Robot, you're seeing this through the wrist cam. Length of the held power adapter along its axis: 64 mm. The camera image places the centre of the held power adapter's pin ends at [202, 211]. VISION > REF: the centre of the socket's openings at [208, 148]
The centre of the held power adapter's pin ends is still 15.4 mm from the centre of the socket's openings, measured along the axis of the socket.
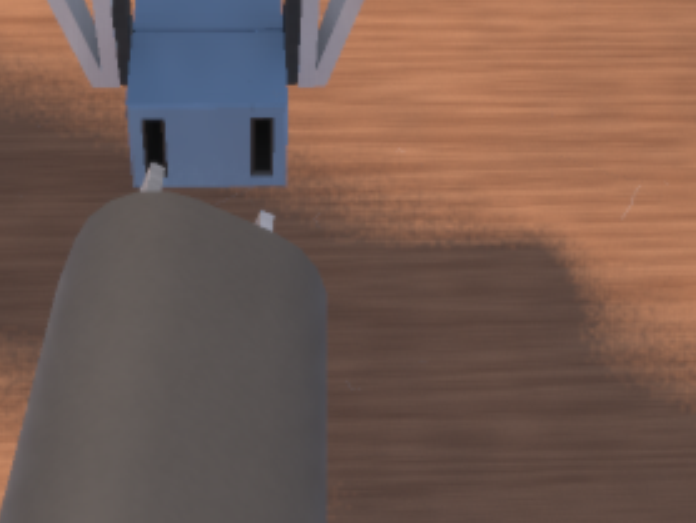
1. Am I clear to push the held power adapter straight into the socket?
Not yet. Tilt the held power adapter's back end 3° right and 3° farther from the camera, pivoting on its tip. Turn it 24° counterclockwise, as seen from its back end. Shift the held power adapter 0.6 mm right and 1.7 mm farther from the camera. Then guide it straight in.
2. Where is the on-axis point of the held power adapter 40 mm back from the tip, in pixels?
[172, 458]
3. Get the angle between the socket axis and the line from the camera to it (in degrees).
31°
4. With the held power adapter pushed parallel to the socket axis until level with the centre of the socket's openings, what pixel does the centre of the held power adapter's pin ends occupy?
[203, 134]
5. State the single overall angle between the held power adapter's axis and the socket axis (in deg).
4°
